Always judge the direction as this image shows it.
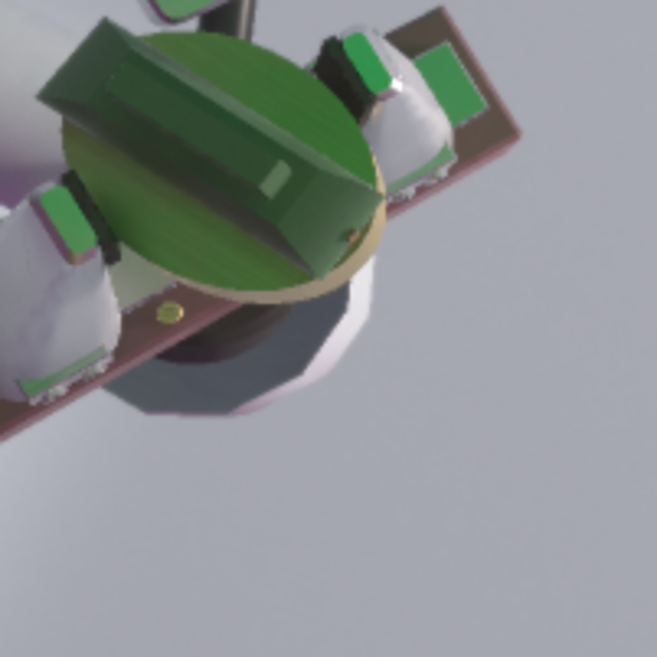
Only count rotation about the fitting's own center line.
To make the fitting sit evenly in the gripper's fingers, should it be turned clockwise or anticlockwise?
Clockwise
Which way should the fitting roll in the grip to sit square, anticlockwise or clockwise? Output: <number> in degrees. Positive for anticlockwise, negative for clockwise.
-23
